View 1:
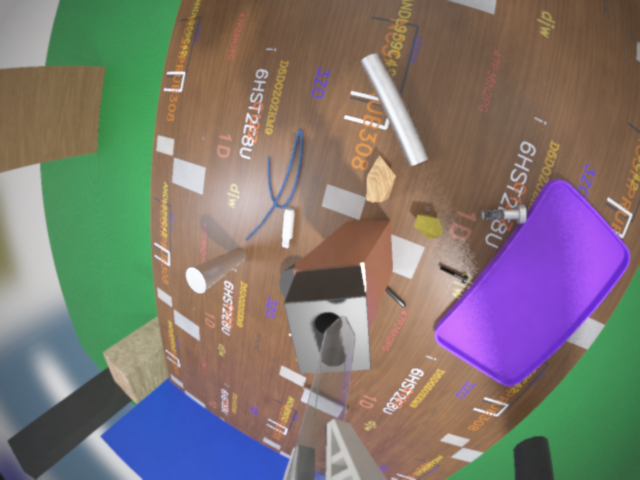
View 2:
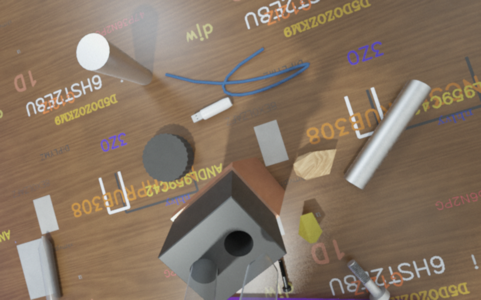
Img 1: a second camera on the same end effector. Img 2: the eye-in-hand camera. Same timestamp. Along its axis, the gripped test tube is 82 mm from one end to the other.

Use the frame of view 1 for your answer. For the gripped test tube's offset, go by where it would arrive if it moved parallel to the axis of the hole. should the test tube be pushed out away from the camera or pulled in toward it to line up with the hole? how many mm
pushed out away from the camera, 10.3 mm
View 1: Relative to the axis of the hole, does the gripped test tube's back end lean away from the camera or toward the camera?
Away
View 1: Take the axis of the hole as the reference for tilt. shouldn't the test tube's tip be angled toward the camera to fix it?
no
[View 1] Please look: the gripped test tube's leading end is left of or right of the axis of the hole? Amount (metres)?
0.0078 m right
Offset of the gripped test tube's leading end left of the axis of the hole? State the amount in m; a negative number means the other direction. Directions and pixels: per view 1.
-0.0078
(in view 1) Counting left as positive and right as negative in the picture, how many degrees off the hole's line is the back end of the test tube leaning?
6°
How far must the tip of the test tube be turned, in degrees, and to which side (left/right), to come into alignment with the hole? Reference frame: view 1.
6 degrees, left
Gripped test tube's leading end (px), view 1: (343, 318)
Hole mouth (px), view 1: (328, 323)
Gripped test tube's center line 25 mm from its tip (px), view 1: (336, 354)
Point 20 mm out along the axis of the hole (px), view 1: (326, 345)
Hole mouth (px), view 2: (238, 243)
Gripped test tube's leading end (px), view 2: (264, 256)
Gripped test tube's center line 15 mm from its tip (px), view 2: (261, 275)
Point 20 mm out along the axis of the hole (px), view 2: (239, 267)
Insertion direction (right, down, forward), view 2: [-0.02, -0.24, 0.97]
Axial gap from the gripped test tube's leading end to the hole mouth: 0.0100 m
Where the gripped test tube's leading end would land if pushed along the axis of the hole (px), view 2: (262, 245)
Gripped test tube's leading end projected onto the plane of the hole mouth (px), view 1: (343, 308)
